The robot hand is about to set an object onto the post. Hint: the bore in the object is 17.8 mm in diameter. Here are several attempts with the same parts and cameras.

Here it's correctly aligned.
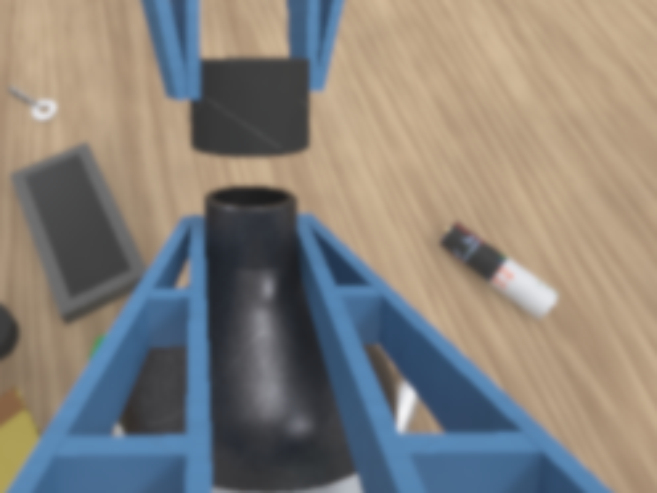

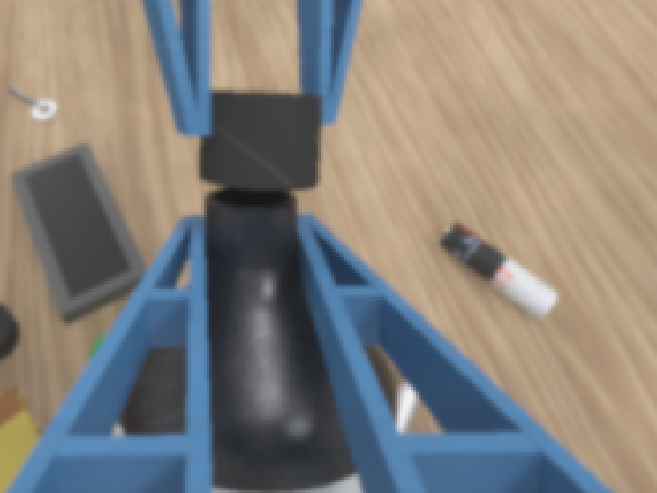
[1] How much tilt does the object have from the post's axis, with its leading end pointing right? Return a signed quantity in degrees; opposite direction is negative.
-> -3
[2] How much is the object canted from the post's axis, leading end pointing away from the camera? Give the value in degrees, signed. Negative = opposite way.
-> -4
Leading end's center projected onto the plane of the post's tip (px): [257, 198]
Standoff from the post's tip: 3.2 mm

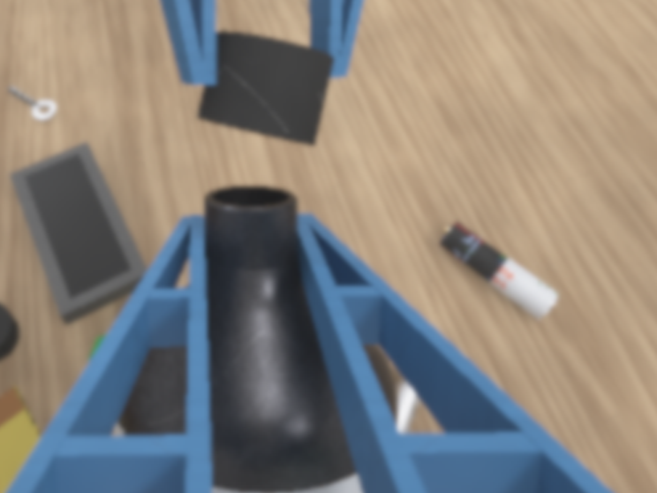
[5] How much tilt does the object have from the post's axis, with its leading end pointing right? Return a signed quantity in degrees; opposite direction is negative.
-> -13
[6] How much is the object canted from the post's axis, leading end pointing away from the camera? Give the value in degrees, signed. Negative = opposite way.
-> -8
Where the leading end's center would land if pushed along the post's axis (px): [255, 198]
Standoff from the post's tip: 12.2 mm

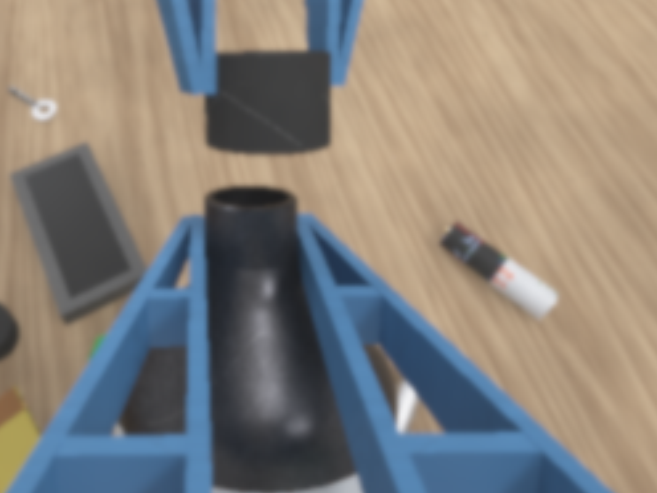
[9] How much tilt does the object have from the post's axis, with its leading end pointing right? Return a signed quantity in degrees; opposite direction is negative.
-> 0
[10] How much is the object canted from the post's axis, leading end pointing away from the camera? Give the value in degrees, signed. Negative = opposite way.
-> 0
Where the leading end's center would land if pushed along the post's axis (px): [268, 203]
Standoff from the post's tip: 10.7 mm

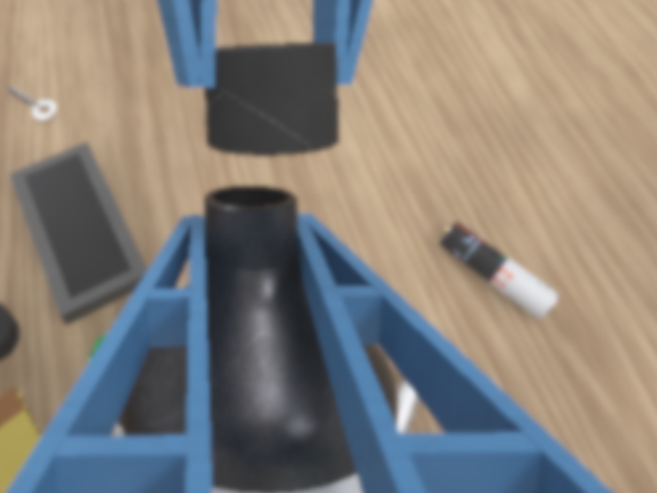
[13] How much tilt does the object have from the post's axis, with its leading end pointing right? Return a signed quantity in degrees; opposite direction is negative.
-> 2
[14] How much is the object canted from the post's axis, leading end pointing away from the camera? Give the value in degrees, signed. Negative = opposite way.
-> 1
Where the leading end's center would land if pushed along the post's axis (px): [273, 212]
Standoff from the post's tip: 11.9 mm

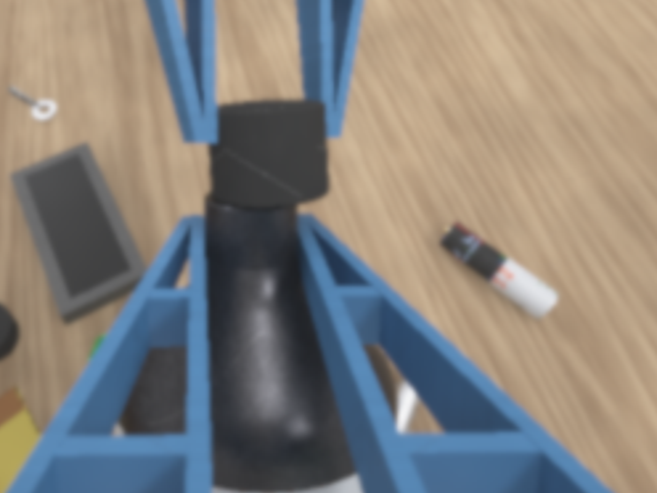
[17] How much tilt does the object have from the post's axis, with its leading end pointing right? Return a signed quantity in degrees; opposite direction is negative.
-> 3
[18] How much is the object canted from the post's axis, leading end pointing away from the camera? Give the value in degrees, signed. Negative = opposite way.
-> 0
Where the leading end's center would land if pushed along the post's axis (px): [269, 195]
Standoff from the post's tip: 0.6 mm
